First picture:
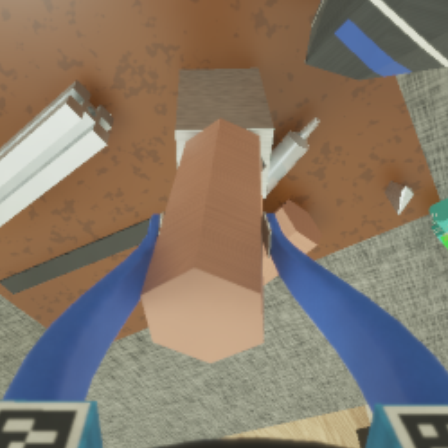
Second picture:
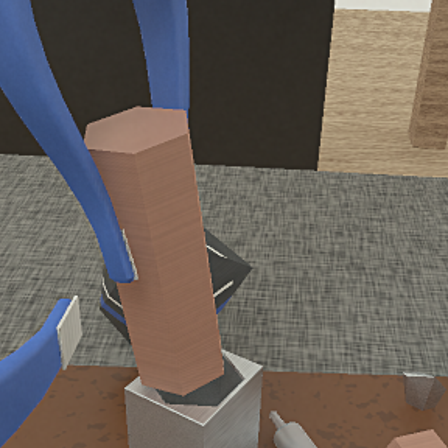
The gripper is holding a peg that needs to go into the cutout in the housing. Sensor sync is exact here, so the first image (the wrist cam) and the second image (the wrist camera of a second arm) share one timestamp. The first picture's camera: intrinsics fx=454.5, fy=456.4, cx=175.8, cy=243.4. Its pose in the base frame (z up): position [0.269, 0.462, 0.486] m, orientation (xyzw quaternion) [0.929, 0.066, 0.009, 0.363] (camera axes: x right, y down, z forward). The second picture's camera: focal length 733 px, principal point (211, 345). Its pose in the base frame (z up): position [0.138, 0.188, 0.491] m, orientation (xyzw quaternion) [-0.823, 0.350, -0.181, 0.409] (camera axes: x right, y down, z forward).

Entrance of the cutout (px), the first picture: (223, 166)
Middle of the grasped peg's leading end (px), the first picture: (224, 158)
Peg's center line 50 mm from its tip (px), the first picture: (216, 220)
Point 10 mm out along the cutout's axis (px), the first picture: (224, 178)
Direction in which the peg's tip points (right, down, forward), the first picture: [0.14, -0.60, 0.79]
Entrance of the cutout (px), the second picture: (195, 376)
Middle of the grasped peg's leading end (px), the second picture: (182, 363)
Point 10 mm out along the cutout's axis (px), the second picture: (195, 356)
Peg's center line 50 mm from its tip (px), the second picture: (161, 259)
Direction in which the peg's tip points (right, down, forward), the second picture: [0.12, 0.77, 0.63]
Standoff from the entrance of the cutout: 3.4 mm
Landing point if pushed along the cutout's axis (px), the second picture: (182, 370)
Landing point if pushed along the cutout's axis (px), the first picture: (223, 154)
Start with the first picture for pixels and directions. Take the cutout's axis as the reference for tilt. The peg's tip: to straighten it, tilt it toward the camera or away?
Toward, by 6°.
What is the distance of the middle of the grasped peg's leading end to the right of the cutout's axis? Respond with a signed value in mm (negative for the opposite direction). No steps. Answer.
0.8
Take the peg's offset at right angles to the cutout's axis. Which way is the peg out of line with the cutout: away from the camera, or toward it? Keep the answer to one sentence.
It is out of line toward the camera.
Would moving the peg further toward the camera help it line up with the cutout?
No
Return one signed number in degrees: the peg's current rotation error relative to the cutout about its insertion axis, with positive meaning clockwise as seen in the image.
23
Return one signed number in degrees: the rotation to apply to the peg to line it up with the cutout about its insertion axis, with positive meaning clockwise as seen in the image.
-23
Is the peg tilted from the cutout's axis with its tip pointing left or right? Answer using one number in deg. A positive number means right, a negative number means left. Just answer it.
6
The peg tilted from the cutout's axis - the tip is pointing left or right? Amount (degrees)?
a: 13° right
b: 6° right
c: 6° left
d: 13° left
b
